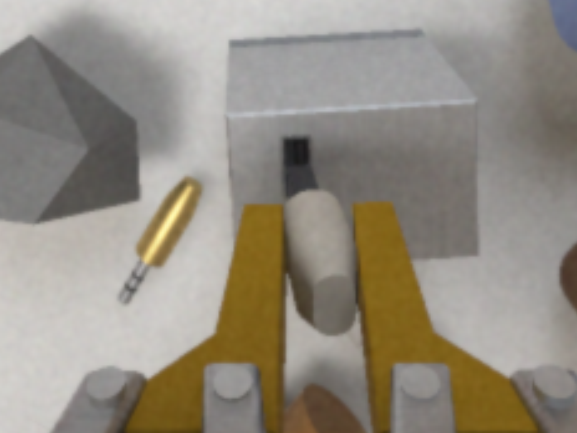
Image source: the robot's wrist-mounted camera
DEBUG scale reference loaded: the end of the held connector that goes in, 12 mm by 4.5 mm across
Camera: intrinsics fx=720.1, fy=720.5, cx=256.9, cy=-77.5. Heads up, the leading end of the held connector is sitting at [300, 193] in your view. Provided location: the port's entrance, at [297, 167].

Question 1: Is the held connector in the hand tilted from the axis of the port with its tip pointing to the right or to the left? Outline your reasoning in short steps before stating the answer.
Tip at [300, 193]
30 mm back along its center line: [334, 304]
If it were straight, that would be at [316, 297]
The difference has a component of 15.9 px to the right
At about 6.65 px/mm, that's 15.9 / 6.65 = 2.4 mm
Its back end leans asin(2.4 / 30) = 5° that way, so its tip points to the left
So: Left

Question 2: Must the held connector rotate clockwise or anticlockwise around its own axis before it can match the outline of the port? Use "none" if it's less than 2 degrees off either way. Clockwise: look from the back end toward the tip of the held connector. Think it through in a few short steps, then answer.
Across its tip, its midline runs from [288, 194] to [311, 192]
Matched to the port, that would run from [288, 194] to [311, 192]
So it's rolled about 0°
So: none

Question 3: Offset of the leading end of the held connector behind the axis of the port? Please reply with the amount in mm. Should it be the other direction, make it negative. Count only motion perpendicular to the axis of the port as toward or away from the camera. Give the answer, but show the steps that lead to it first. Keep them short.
Tip at [300, 193], port at [297, 167]
Gap along the axis ≈ 8.0 mm
Pushed straight in, it lands at [296, 172]
Its miss has a component of 5.4 px away from the viewer
Scale that way ≈ 4.63 px/mm
Offset = 5.4 / 4.63 = 1.2 mm
So: 1.2

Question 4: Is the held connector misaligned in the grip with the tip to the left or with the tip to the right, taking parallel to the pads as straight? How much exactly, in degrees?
Left, 10 degrees

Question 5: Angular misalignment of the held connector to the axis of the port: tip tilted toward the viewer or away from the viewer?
Toward

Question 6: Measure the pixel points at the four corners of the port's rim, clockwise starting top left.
[282, 138], [308, 137], [311, 195], [285, 197]

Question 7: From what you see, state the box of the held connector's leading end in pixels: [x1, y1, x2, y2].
[287, 163, 312, 222]

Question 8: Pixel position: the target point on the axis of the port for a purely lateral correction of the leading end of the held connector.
[300, 187]

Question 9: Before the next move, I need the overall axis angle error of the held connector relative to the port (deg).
6 degrees
